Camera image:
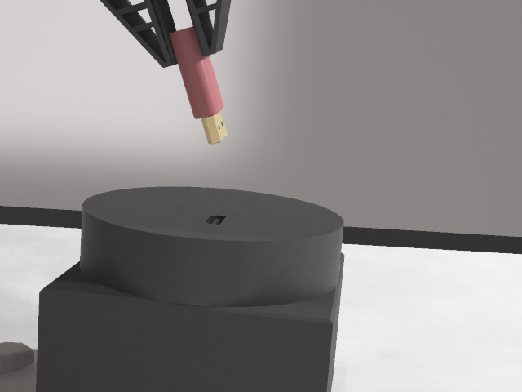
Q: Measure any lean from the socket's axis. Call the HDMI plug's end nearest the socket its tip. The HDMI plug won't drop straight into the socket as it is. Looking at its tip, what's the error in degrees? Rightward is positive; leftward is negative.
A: +20.2°
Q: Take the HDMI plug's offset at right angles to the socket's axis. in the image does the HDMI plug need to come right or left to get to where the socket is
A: right
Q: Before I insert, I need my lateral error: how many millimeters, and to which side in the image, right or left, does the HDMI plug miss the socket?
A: 1.0 mm, left
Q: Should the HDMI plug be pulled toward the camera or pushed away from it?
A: pushed
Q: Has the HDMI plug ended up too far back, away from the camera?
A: No
